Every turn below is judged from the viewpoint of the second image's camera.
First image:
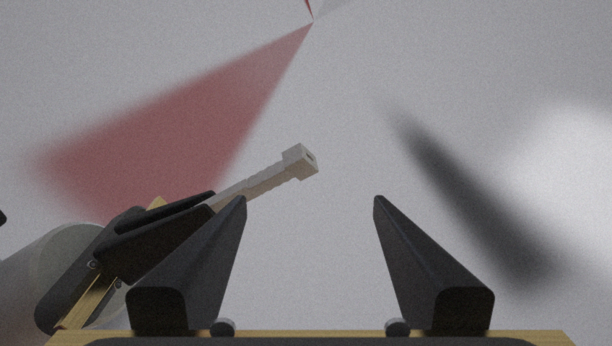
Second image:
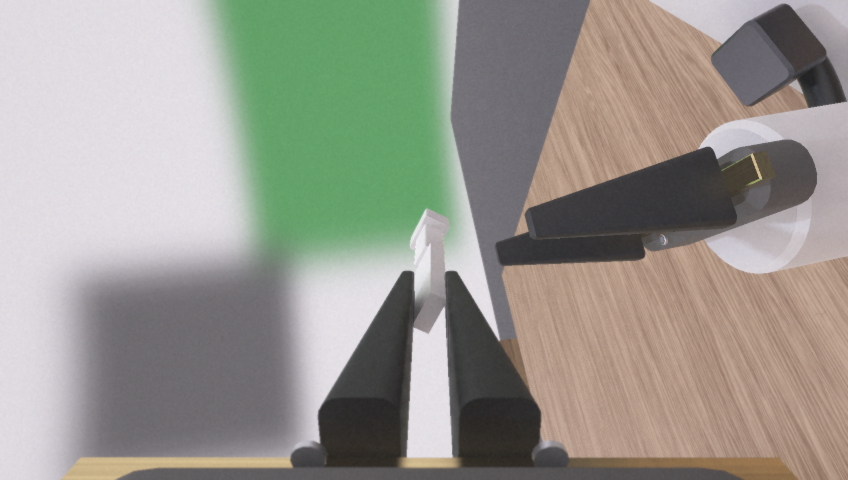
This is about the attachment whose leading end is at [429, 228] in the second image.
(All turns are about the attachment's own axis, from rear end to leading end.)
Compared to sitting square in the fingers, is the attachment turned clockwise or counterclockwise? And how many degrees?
26.4 degrees clockwise

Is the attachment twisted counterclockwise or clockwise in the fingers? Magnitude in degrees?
26.4 degrees clockwise
